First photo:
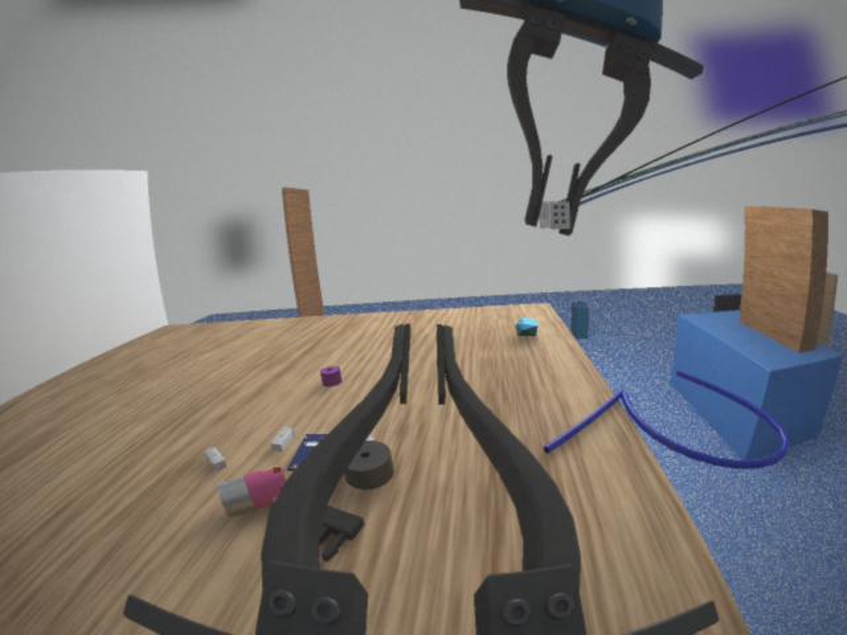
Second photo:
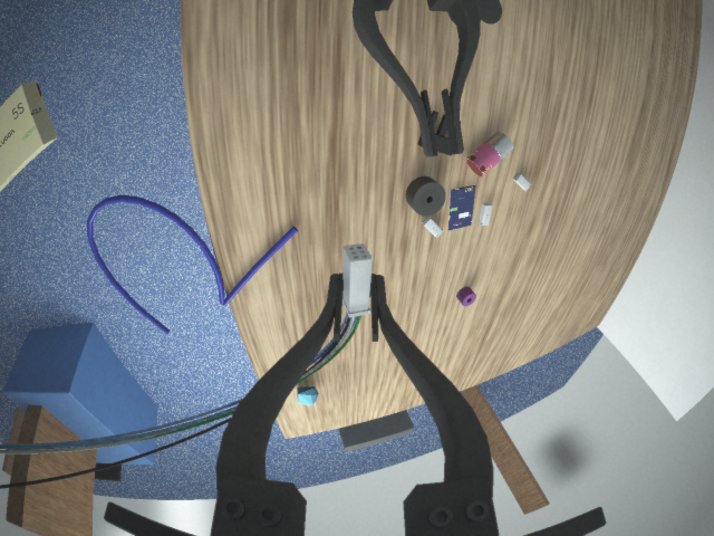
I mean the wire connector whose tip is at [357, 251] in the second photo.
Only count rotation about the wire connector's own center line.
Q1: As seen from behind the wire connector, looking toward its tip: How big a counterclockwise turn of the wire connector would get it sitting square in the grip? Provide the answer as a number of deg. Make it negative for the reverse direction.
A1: 17.2
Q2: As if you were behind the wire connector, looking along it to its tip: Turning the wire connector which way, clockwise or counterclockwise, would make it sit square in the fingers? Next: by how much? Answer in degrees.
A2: 17.2° counterclockwise
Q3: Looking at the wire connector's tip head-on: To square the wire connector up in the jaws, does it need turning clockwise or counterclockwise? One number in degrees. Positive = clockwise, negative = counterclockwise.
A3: 17.2
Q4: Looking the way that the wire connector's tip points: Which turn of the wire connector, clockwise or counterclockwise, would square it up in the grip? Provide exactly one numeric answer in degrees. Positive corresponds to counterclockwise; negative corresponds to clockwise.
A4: 17.2
